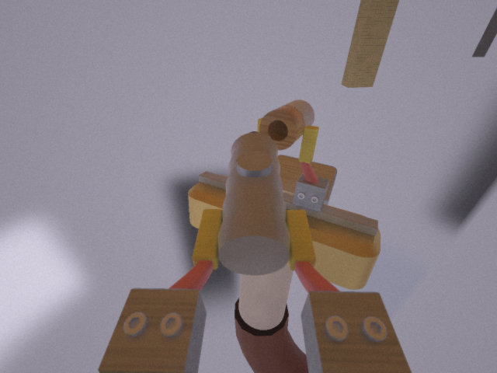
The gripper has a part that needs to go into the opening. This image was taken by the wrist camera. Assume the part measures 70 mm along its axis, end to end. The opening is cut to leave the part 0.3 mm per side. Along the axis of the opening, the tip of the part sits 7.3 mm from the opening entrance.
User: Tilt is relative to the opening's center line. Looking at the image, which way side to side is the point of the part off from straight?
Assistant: Left
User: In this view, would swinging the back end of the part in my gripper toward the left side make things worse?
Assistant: No
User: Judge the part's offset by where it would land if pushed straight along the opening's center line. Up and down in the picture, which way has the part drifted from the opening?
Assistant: Down
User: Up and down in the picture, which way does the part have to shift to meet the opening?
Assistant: Up
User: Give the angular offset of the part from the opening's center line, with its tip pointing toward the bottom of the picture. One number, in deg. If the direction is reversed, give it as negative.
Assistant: -12
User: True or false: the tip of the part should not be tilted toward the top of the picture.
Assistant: True
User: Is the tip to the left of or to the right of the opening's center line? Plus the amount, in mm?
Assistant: 10.0 mm left
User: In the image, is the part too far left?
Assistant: Yes
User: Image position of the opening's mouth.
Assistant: (277, 130)
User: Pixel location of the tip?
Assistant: (254, 139)
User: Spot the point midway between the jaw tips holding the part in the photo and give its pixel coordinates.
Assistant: (254, 215)
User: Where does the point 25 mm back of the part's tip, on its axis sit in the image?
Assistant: (254, 168)
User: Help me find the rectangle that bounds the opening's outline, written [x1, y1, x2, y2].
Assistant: [267, 120, 287, 141]
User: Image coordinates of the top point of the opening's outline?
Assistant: (278, 120)
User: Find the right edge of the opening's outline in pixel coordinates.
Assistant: (287, 132)
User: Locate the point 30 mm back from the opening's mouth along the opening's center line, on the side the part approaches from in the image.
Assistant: (252, 147)
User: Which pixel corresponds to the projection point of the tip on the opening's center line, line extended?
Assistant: (272, 134)
